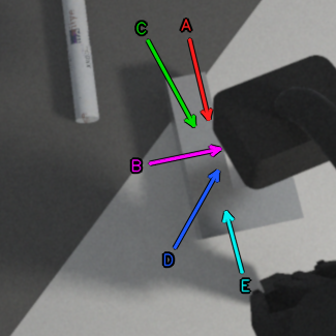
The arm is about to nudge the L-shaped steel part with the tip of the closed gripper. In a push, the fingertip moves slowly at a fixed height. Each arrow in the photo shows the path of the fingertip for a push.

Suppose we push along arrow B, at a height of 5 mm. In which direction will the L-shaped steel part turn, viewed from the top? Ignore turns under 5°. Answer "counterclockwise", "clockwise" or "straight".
clockwise
